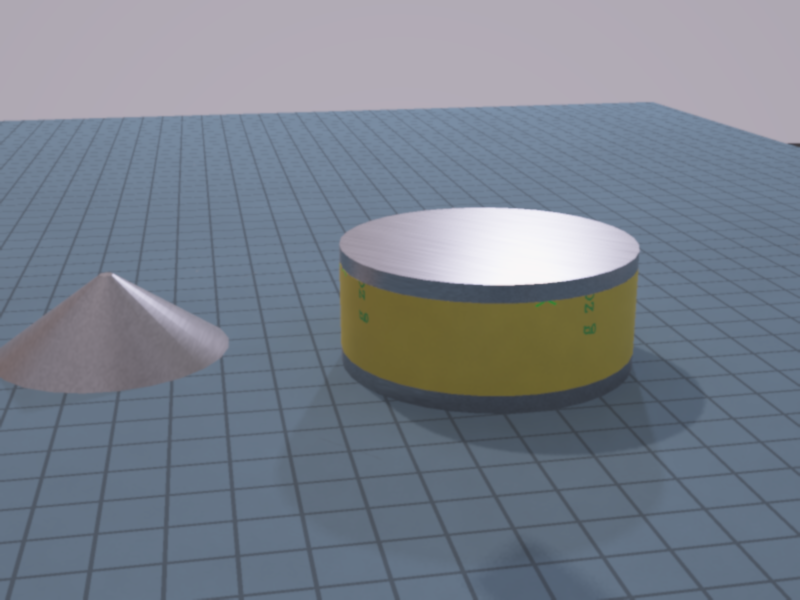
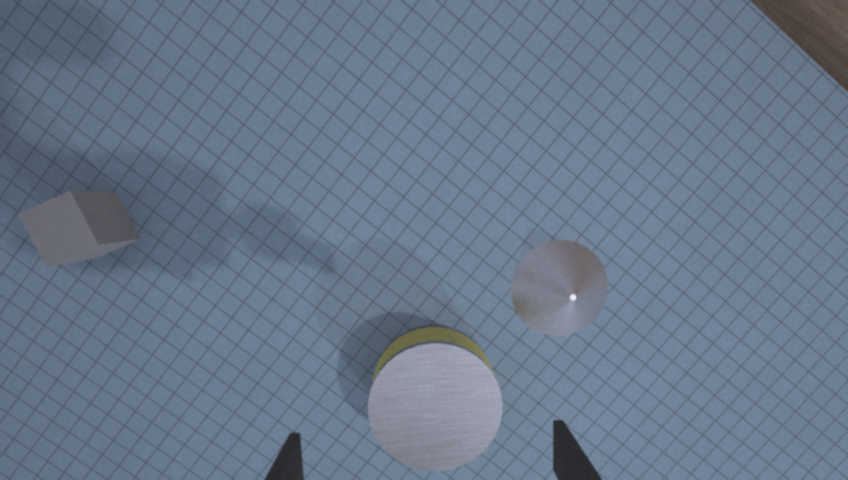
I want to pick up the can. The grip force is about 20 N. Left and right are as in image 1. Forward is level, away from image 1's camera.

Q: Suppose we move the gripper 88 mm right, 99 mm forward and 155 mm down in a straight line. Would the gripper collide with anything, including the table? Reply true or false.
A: true
